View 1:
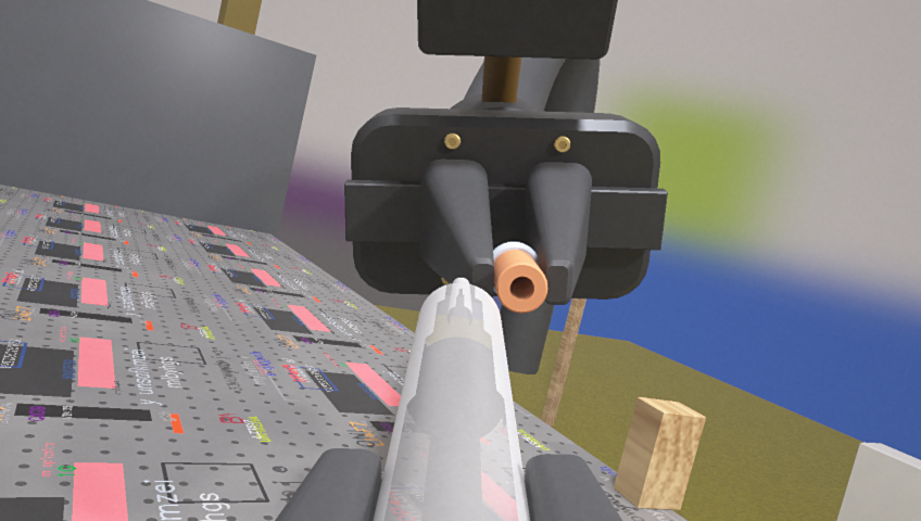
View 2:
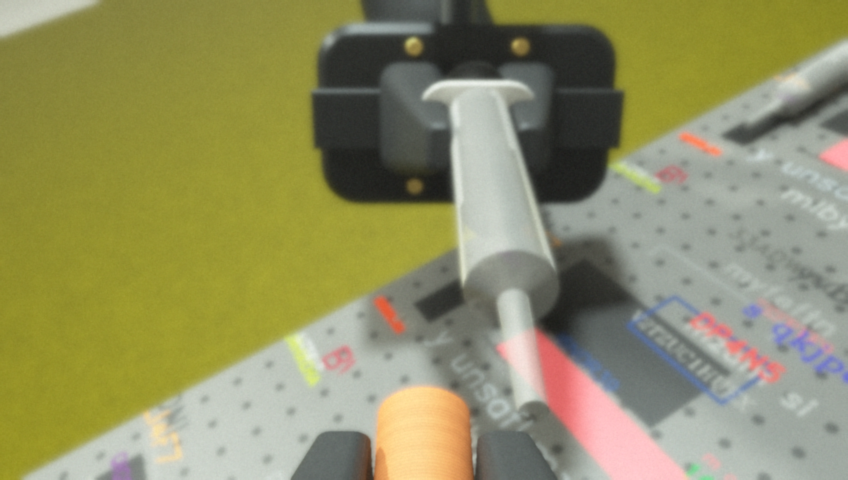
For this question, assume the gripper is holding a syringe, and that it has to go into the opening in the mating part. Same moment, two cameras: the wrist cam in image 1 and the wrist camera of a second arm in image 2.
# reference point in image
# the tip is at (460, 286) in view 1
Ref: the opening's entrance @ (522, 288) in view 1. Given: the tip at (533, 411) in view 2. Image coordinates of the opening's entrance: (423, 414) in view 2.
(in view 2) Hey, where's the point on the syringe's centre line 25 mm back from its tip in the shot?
(510, 289)

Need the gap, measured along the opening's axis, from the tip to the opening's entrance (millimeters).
0

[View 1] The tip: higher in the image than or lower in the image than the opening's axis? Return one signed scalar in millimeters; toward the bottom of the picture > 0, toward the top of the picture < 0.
-1

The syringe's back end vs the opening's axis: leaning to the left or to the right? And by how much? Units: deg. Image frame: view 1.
1 degree left

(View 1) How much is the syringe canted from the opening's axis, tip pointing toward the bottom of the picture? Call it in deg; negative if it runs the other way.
-5

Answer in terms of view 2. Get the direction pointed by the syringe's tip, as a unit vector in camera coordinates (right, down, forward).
[-0.01, 0.53, -0.85]

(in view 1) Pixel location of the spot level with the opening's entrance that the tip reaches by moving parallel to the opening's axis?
(460, 285)

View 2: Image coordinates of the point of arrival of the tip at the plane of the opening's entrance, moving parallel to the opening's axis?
(533, 413)

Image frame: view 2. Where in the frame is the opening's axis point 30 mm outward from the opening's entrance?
(423, 259)
